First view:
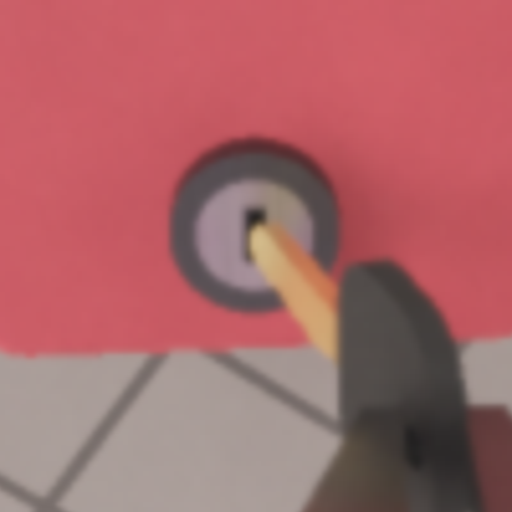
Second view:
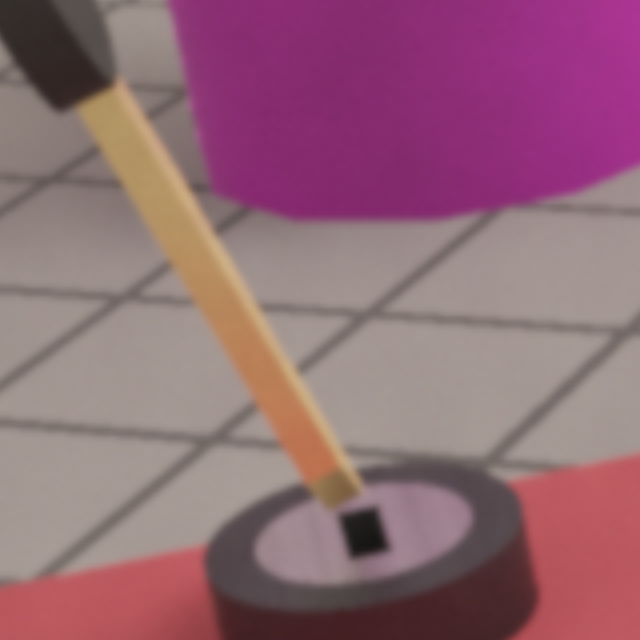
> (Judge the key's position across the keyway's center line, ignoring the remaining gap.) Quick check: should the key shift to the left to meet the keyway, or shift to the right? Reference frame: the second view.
It should shift to the right.
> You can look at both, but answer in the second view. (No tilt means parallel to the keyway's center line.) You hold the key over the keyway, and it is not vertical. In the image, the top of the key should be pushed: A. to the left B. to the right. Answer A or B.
B
